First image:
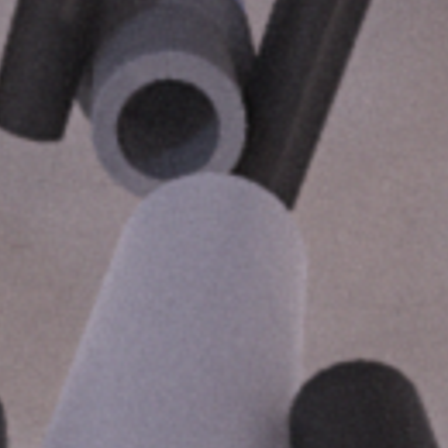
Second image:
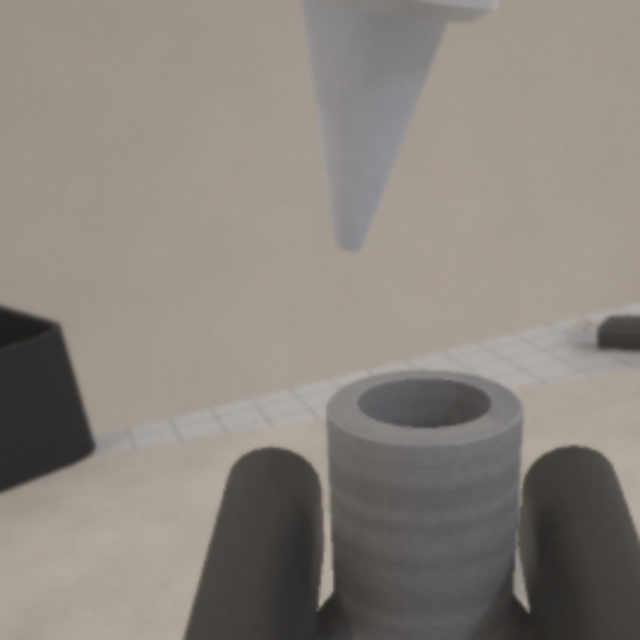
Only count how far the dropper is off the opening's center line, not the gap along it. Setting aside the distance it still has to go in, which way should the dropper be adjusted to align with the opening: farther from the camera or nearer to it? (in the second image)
Nearer

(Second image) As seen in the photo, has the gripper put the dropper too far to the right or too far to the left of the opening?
It has put it too far to the left.

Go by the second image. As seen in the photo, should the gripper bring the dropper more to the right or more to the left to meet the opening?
It should bring it more to the right.

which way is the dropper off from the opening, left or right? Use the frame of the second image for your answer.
left

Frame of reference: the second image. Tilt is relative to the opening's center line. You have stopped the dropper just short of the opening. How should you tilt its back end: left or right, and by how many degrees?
Left, 8°
